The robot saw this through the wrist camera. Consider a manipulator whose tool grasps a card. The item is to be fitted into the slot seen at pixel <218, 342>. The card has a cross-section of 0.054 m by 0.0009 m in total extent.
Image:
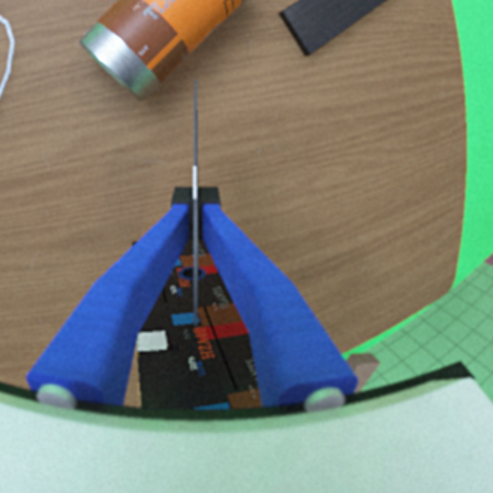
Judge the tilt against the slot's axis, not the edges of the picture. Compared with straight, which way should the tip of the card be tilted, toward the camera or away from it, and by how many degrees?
Away from the camera, 29°

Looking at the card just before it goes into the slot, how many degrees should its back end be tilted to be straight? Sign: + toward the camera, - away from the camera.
+29°

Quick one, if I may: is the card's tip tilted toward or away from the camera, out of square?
Toward

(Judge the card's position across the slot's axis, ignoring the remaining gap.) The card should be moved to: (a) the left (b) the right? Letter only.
b

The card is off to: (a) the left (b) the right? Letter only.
a
